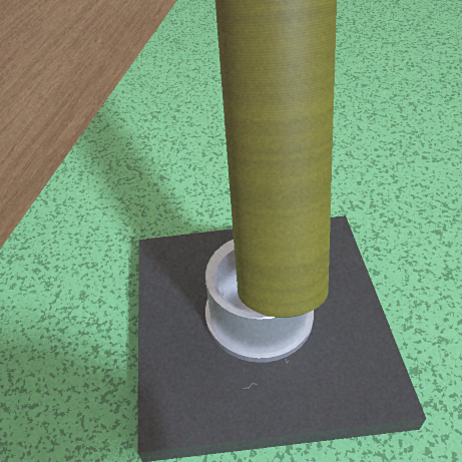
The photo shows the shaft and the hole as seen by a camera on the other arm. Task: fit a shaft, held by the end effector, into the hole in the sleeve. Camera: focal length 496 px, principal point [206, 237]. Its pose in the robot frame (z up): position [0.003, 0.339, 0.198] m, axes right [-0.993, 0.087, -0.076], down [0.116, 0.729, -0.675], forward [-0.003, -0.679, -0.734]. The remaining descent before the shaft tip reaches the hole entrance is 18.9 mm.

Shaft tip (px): [282, 293]
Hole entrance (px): [259, 272]
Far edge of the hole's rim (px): [260, 240]
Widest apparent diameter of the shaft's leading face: 78 px
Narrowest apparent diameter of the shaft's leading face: 45 px
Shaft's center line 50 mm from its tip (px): [278, 153]
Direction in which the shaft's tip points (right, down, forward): [0.09, 0.87, 0.48]
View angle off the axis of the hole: 38°
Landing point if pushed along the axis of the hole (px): [280, 323]
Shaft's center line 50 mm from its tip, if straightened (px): [289, 182]

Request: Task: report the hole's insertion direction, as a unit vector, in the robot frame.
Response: [0.00, 0.00, -1.00]

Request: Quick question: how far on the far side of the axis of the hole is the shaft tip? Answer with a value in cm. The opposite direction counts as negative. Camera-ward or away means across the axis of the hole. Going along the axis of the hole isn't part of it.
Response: -2.36

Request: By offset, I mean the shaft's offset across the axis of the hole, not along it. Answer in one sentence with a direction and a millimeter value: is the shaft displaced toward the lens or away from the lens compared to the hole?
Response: It is displaced 23.6 mm toward the lens.

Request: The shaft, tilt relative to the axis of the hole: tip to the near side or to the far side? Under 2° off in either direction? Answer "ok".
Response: Near side

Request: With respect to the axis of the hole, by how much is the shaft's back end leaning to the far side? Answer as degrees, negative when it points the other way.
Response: 18

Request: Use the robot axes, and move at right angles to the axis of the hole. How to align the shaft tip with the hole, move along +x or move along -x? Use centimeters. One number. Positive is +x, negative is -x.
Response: 0.40

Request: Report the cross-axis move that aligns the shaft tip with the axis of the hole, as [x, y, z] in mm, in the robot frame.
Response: [4.0, -24.9, 0.0]

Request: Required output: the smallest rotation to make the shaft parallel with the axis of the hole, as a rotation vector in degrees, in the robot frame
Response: [-18, 0, 0]

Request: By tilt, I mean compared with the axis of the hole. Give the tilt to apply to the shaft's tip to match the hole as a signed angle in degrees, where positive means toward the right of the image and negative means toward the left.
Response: -3°

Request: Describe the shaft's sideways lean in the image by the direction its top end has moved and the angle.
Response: Left, 3°

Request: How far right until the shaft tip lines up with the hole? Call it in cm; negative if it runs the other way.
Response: -0.87

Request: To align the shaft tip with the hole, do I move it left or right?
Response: Left
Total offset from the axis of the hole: 2.52 cm
